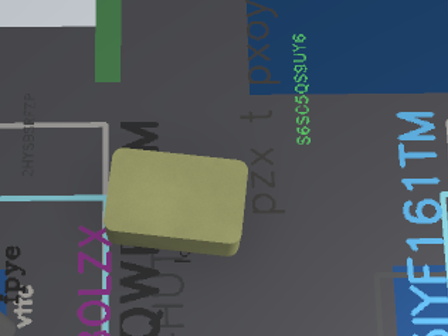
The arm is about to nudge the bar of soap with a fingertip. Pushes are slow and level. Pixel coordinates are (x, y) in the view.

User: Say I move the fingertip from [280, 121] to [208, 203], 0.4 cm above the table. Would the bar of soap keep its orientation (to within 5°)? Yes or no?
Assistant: No
